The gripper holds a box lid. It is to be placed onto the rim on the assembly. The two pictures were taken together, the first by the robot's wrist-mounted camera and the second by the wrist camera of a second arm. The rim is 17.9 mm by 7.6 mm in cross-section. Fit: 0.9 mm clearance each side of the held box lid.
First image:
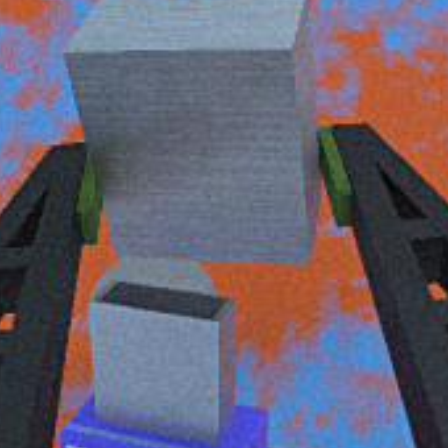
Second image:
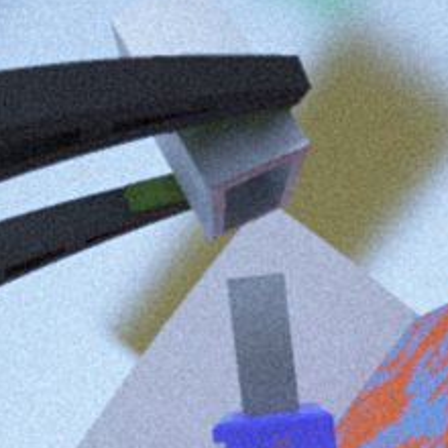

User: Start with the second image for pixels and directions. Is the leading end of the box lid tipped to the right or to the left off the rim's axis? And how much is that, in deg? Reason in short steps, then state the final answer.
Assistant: Leading end at (255, 198)
20 mm back along its center line: (189, 85)
If it were straight, that would be at (239, 69)
The difference has a component of 51.7 px to the left
At about 7.16 px/mm, that's 51.7 / 7.16 = 7.2 mm
Its back end leans asin(7.2 / 20) = 21° that way, so its leading end points to the right
Answer: 21° right
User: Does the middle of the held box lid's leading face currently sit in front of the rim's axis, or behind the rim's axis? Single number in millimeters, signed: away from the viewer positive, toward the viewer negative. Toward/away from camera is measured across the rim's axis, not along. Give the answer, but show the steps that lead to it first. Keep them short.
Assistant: The second image: leading end at (255, 198), rim at (256, 284)
The first image: leading end at (221, 225), rim at (163, 299)
Let g be the gap along the axis, d the offset away from the second image's camera, and s the offset to the right in the second image
s ≈ 1.3 mm
In the second image it looks 11.7 mm out along the axis: 0.99 g - 0.13 d = 11.7
In the first image it looks 7.4 mm across the axis (right is positive): -0.93 d + 0.38 s = 7.4
Solving: g = 10.8 mm, d = -7.4 mm
Answer: -7.4
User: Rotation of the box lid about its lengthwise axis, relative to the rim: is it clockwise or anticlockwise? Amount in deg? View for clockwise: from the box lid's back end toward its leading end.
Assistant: 5° anticlockwise
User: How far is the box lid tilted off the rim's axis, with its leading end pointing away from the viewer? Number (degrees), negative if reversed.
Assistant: -1
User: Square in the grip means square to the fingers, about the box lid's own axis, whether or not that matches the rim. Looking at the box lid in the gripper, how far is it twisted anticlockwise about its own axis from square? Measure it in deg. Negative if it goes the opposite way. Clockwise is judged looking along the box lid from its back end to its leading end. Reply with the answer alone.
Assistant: -14
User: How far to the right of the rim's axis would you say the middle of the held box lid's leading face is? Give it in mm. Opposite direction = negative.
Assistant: 1.3
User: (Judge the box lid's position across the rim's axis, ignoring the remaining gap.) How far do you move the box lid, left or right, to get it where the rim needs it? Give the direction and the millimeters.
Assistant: 1.3 mm left
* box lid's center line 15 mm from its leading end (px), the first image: (205, 126)
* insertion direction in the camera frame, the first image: [-0.01, 0.95, 0.30]
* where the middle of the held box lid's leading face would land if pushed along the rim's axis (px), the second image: (264, 275)
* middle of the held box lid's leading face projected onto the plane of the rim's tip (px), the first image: (220, 304)
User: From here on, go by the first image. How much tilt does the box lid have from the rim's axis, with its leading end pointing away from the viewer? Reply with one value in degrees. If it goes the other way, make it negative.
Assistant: 20
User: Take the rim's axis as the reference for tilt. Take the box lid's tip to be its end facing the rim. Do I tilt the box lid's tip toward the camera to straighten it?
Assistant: Yes.
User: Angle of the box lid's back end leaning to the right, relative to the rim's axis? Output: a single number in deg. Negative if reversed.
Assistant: -8
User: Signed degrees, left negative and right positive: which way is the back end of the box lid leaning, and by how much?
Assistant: -8°
